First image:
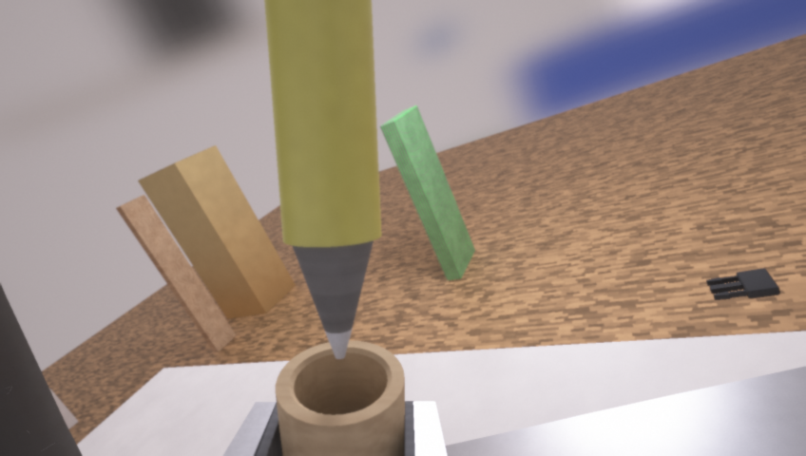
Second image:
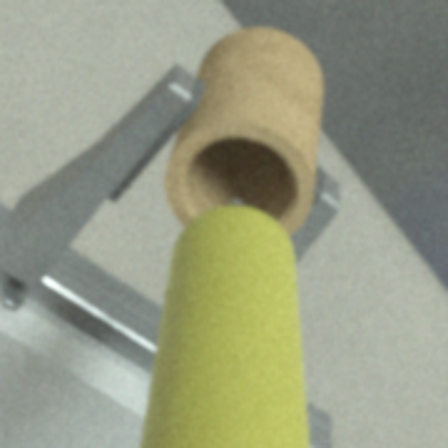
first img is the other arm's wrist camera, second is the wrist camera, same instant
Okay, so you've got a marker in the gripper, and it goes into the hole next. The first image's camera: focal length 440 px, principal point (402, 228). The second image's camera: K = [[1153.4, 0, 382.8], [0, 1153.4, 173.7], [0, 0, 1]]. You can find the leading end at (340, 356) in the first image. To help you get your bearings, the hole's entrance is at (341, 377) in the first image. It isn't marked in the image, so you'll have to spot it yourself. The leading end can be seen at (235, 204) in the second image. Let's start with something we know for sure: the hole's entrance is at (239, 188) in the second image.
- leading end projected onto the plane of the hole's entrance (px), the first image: (341, 378)

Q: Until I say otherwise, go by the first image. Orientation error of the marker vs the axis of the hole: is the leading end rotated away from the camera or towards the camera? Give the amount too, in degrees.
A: towards, 11.0°

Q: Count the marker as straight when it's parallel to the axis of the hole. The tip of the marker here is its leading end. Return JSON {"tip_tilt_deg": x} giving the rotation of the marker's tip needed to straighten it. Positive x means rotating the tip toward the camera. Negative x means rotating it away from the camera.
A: {"tip_tilt_deg": -11.0}
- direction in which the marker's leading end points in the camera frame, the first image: [0.03, 0.99, 0.16]
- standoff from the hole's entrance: 5.1 mm
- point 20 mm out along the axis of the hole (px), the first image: (335, 289)
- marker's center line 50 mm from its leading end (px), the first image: (324, 95)
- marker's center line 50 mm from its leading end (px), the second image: (229, 345)
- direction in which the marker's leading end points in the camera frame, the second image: [-0.10, -0.34, 0.94]
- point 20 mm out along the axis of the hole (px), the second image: (226, 251)
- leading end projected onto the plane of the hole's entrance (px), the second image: (239, 189)

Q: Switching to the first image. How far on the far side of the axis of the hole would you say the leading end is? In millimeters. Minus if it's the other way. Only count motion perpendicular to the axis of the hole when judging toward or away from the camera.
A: -0.2

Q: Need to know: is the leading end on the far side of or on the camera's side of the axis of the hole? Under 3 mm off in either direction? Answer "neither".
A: neither
